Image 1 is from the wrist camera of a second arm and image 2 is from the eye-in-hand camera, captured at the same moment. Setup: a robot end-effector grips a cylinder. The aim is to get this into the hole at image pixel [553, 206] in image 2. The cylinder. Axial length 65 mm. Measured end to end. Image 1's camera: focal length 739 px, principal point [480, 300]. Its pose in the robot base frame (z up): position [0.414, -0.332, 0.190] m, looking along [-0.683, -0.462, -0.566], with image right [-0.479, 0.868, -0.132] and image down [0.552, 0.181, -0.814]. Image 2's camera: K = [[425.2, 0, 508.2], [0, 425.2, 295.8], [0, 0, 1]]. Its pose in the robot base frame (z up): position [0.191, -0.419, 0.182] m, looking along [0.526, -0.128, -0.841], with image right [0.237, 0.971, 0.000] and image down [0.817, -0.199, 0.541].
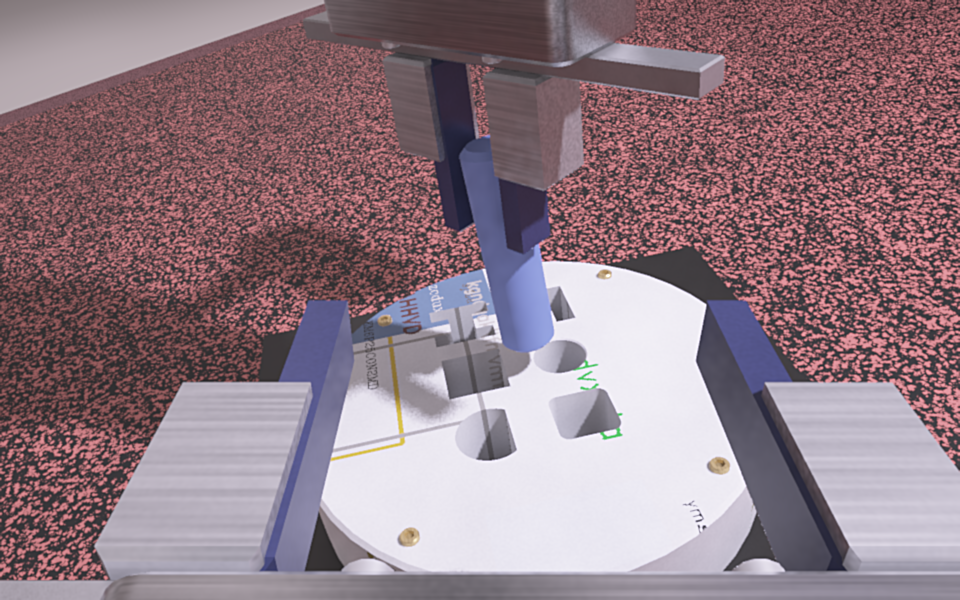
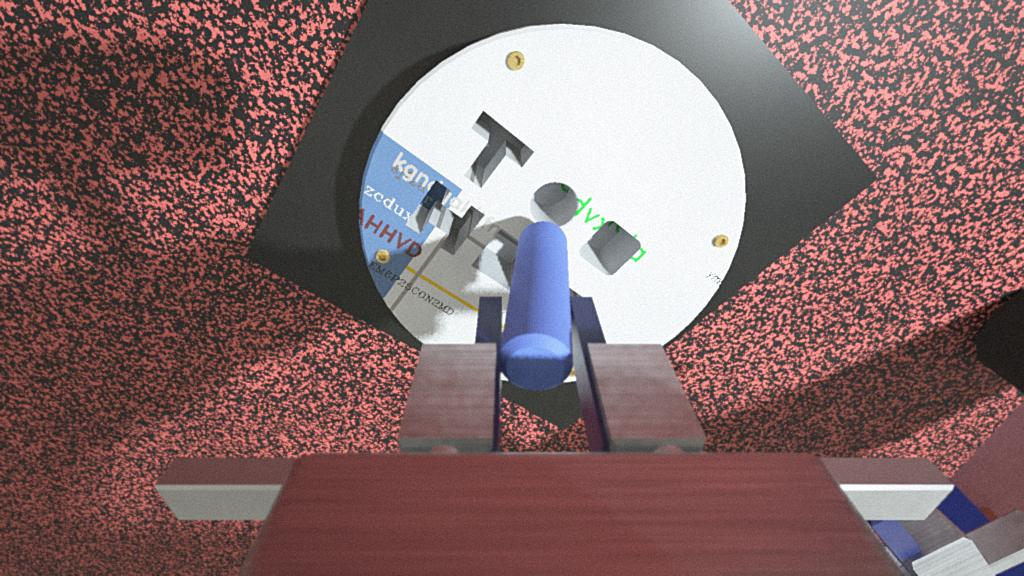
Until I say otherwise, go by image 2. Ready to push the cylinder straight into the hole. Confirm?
No. Tilt the cylinder's back end 5° right, pivoting on its tip. Shift the cylinder 6.1 mm right and 7.8 mm toward the camera. Then slide it straight in.
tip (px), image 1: [528, 340]
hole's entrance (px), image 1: [559, 355]
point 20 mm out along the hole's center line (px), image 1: [554, 304]
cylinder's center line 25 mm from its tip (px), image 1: [514, 271]
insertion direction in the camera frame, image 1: [0.13, 0.81, 0.57]
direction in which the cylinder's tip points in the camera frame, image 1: [0.20, 0.84, 0.51]
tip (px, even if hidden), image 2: [543, 241]
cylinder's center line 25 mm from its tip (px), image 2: [540, 277]
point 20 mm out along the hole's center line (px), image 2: [559, 229]
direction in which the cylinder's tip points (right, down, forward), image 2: [0.09, -0.54, 0.84]
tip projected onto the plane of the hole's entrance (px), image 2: [541, 229]
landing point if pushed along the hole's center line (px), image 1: [531, 365]
